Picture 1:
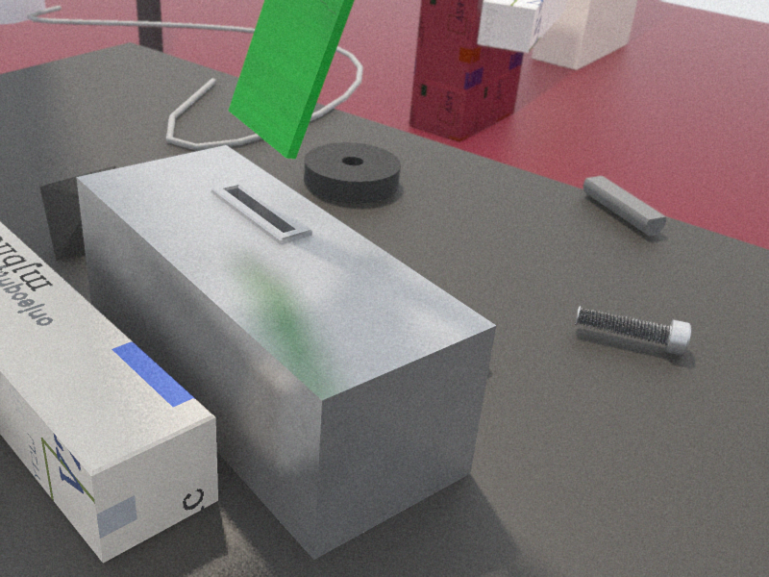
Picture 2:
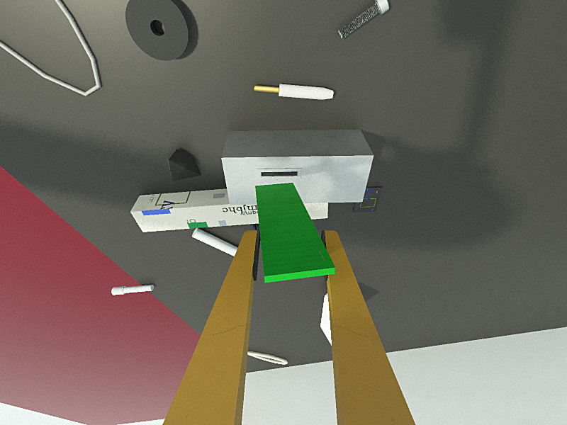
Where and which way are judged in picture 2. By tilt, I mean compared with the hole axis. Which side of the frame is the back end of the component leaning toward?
Right
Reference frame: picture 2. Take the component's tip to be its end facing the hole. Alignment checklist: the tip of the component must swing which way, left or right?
right
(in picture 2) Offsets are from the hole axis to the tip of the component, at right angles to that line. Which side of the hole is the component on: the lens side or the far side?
the lens side
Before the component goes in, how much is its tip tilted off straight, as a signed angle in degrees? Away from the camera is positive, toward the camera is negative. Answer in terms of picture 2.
+18°
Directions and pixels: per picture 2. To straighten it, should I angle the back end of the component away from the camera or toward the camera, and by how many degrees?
Away from the camera, 18 degrees
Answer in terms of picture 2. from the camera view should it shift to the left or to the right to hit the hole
to the right
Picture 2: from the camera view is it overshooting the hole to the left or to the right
to the left
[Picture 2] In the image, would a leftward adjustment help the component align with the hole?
No
